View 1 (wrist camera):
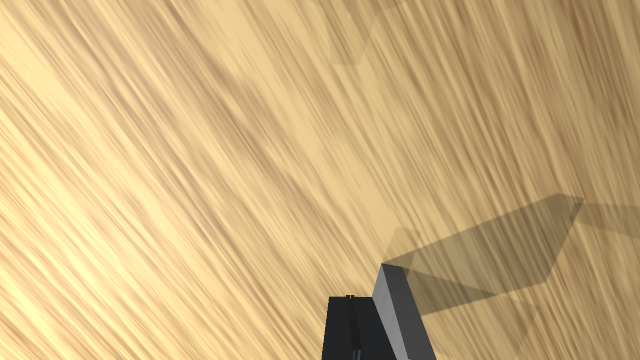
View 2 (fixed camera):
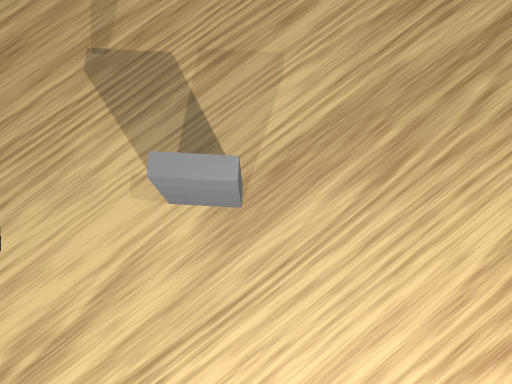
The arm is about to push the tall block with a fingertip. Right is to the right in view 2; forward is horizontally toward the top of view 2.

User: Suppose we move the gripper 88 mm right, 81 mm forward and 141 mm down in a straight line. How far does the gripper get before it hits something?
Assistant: About 124 mm
